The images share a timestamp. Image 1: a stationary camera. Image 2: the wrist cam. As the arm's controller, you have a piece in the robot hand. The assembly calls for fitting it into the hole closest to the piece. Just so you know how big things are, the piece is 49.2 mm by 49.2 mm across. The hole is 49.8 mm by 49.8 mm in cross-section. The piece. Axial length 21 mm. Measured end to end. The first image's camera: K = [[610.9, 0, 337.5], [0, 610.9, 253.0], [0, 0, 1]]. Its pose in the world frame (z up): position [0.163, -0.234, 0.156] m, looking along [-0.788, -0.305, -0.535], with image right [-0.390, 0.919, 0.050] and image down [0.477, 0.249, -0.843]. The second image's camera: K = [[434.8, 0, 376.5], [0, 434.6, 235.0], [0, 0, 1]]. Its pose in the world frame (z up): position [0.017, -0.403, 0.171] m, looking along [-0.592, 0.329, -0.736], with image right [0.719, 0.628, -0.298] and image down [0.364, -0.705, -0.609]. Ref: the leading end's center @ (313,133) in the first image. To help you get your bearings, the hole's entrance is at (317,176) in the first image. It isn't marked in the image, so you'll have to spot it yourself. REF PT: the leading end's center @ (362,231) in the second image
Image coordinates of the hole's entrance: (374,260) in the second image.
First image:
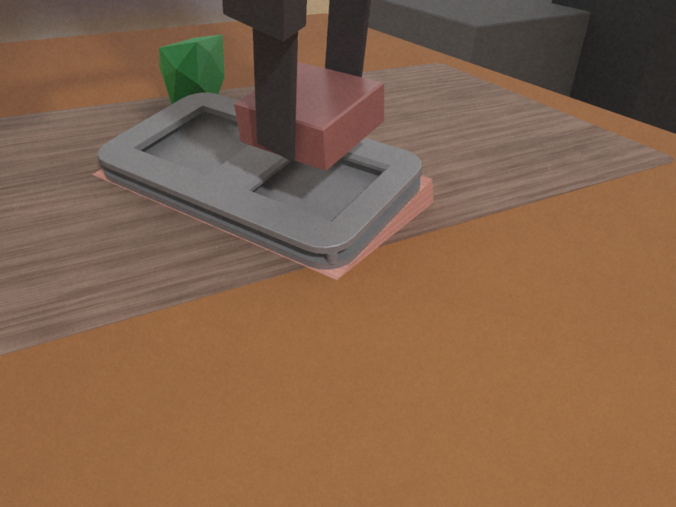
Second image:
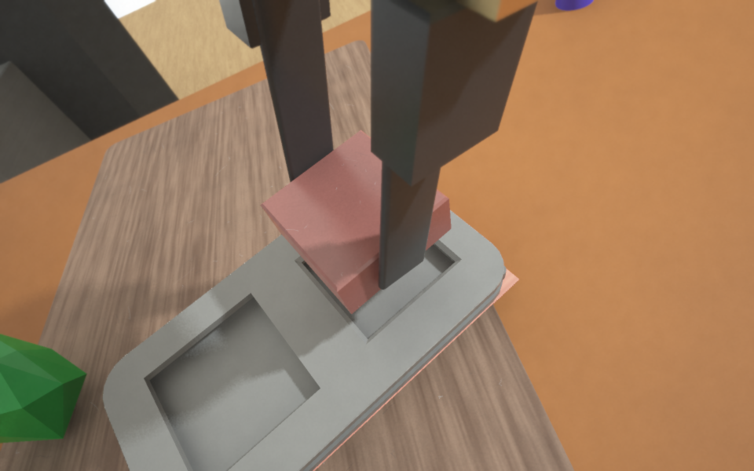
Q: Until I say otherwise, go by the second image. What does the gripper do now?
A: It's lined up and straight, so slide it straight in.

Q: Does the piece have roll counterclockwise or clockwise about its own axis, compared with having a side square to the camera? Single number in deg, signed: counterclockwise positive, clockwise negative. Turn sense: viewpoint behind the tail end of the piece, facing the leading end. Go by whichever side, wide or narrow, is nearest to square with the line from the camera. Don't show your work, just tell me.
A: 20

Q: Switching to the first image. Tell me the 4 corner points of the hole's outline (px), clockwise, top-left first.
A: (248,187), (307,141), (385,166), (330,218)

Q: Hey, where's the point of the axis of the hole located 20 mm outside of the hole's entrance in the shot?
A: (314,142)

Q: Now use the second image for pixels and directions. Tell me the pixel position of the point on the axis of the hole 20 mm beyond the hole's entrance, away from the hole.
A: (365,237)

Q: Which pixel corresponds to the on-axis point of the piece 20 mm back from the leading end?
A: (350,202)

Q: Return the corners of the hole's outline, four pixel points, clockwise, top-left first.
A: (300,260), (381,195), (455,259), (366,337)

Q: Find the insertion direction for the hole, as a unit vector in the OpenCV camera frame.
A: [0.18, 0.51, 0.84]

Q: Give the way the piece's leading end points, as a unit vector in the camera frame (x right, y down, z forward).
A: [0.18, 0.51, 0.84]

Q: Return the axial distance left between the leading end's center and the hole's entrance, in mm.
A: 24.8 mm

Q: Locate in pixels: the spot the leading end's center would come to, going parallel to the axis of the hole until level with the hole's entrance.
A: (374,260)

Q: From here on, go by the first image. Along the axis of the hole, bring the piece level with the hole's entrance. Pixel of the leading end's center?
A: (317,176)
